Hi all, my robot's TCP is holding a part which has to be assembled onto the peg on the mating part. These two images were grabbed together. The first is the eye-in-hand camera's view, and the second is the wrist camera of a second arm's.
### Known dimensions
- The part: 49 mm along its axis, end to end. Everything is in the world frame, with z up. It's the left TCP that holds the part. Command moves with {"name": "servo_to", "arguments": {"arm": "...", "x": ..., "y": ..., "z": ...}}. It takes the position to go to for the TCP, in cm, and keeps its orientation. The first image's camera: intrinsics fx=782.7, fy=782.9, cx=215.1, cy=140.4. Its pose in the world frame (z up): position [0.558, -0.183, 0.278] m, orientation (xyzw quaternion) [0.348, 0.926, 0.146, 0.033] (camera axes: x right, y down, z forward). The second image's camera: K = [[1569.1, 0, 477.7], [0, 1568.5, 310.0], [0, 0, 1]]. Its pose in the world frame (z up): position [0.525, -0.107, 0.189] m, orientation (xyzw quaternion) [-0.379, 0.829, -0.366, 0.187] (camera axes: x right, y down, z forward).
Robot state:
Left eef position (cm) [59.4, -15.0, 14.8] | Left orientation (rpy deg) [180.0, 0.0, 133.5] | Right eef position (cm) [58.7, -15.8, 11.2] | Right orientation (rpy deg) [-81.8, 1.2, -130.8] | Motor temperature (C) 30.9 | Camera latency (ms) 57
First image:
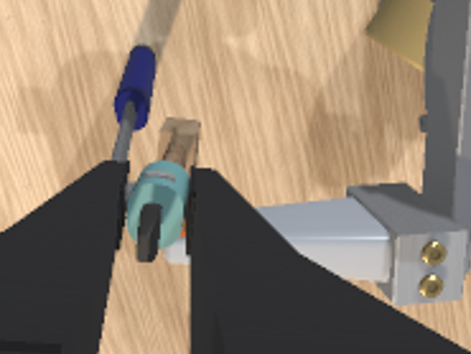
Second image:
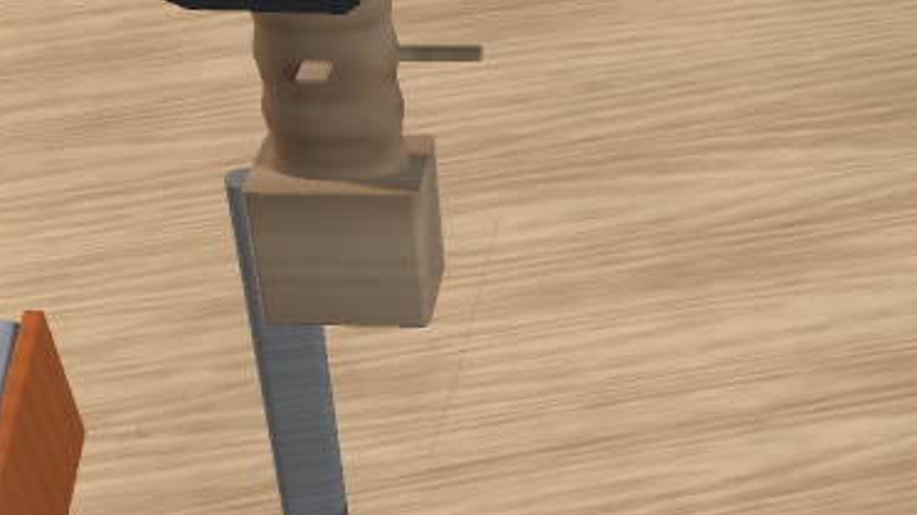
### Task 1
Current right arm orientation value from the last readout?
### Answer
[-81.8, 1.2, -130.8]
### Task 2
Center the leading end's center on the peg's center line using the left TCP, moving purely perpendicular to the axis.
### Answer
{"name": "servo_to", "arguments": {"arm": "left", "x": 61.0, "y": -15.3, "z": 14.8}}
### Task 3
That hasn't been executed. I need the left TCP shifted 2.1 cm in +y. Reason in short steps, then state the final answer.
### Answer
Now at [59.4, -15.0, 14.8]
Move by [0.0, 2.1, 0.0]
x: 59.4 + 0.0 = 59.4
y: -15.0 + 2.1 = -12.9
z: 14.8 + 0.0 = 14.8
=> {"name": "servo_to", "arguments": {"arm": "left", "x": 59.4, "y": -12.9, "z": 14.8}}
